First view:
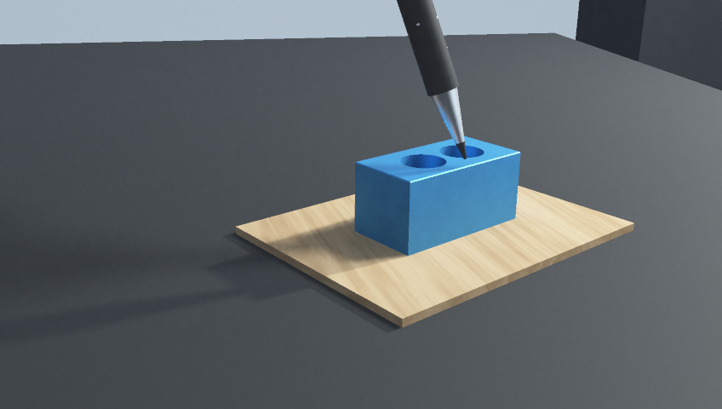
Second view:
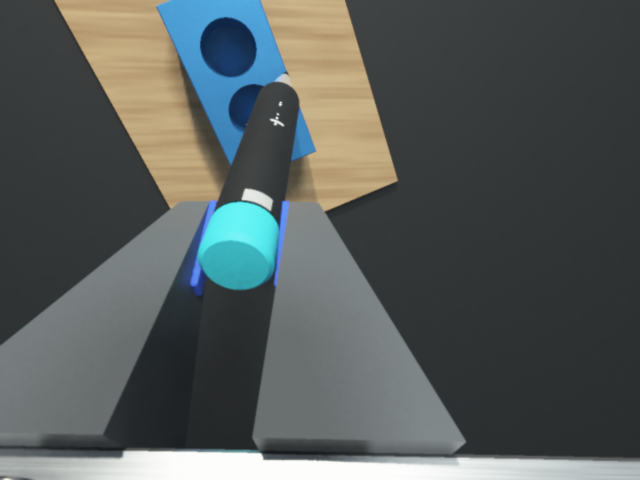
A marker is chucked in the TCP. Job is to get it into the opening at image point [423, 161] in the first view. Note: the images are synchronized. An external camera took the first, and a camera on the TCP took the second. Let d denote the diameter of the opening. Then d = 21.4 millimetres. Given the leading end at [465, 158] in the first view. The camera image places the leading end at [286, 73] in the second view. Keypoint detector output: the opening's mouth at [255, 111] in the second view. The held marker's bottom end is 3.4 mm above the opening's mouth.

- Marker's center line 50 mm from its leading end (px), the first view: [430, 50]
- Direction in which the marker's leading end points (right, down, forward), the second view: [0.02, -0.62, 0.78]
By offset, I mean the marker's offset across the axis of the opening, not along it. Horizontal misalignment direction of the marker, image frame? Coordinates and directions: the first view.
right
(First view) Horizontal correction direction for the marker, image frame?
left
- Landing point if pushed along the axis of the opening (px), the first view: [464, 166]
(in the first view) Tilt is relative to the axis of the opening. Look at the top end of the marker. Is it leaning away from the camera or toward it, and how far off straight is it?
Away from the camera, 3 degrees
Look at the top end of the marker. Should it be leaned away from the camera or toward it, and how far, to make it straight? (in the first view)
Toward the camera, 3 degrees
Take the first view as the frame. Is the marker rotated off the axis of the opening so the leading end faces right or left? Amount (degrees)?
Right, 20 degrees
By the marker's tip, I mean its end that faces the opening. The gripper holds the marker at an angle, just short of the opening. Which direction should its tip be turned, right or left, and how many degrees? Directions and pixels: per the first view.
Left, 20 degrees
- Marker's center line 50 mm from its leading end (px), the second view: [272, 125]
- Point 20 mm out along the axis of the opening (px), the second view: [257, 116]
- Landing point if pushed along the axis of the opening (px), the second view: [285, 73]
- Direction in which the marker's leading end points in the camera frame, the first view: [0.33, 0.91, 0.24]
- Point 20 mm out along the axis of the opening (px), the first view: [424, 118]
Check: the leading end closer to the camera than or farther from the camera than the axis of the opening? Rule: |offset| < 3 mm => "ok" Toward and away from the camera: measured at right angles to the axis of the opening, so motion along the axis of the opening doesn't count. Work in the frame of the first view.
Closer
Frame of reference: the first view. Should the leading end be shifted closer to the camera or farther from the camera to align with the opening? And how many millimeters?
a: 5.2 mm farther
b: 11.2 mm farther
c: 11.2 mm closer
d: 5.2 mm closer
a
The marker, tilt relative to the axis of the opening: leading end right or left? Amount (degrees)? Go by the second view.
Right, 11 degrees
